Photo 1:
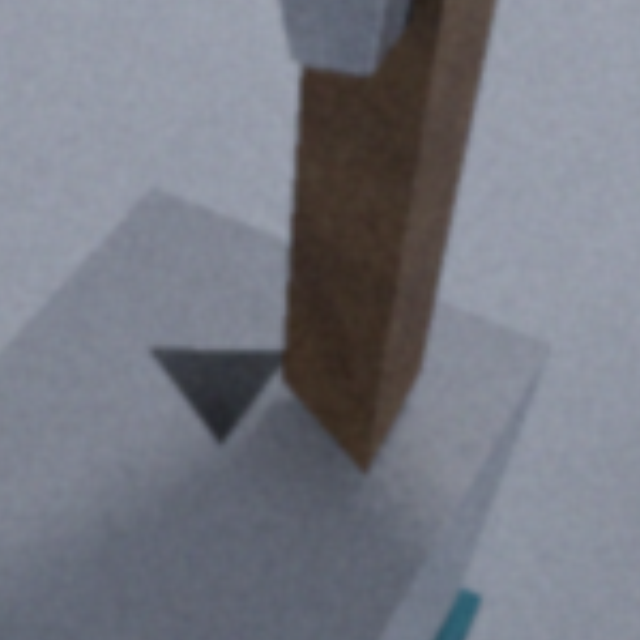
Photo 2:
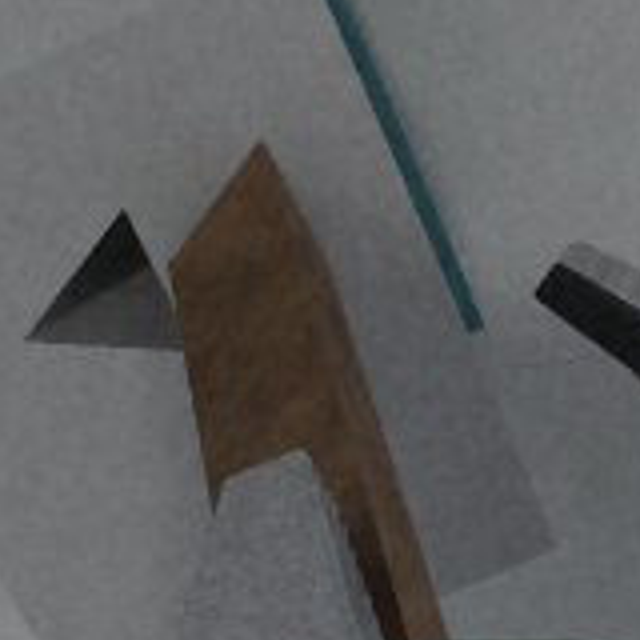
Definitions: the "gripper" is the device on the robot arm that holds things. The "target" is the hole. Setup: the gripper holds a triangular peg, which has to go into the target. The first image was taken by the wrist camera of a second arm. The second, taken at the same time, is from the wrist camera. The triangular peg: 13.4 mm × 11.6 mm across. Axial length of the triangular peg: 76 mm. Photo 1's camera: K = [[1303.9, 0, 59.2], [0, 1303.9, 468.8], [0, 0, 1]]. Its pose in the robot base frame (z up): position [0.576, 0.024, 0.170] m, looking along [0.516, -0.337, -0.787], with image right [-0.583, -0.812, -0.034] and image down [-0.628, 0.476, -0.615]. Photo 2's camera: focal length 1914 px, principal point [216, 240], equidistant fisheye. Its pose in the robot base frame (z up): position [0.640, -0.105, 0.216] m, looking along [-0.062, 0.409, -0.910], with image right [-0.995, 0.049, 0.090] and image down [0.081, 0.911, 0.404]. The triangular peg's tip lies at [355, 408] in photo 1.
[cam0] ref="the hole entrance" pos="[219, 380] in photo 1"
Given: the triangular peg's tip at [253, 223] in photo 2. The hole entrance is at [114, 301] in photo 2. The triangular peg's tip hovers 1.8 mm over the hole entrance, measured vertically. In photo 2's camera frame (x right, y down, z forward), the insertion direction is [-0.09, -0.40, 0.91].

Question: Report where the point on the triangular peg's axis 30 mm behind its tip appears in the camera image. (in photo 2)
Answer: [309, 437]
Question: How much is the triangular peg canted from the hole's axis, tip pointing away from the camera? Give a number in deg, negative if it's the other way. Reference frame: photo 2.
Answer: -6
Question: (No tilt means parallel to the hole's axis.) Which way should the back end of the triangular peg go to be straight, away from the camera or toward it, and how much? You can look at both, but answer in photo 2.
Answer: Toward the camera, 6 degrees.
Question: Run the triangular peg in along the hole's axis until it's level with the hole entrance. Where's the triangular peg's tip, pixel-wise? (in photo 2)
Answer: [250, 215]
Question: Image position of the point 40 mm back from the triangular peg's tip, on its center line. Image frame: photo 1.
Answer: [404, 65]
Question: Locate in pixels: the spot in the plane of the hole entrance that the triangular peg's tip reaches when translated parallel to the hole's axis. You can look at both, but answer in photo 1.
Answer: [352, 420]
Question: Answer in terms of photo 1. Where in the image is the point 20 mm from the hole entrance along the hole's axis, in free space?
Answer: [234, 226]
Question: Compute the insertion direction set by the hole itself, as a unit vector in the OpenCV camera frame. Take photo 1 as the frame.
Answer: [0.03, 0.62, 0.79]
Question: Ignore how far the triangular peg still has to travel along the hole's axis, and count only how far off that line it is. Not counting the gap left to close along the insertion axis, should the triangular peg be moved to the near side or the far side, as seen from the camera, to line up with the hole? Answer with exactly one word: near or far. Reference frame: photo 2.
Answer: far
